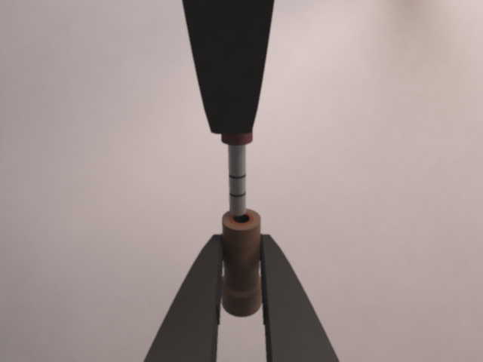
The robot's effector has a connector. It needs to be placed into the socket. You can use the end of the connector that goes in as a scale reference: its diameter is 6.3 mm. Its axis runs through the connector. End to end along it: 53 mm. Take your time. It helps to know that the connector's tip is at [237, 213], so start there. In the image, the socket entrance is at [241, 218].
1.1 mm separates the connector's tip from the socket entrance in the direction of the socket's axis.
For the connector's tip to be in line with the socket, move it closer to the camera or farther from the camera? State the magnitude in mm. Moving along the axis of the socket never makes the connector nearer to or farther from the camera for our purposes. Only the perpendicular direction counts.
closer, 2 mm
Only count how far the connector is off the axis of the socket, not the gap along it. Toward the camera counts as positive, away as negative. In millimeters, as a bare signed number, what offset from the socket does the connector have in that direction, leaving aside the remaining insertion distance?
-2
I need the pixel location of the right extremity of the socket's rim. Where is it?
[249, 218]
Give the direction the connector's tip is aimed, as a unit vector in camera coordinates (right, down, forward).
[0.00, 0.89, 0.45]
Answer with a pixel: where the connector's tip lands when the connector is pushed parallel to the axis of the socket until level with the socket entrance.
[237, 215]
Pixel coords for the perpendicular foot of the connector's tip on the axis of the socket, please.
[241, 216]
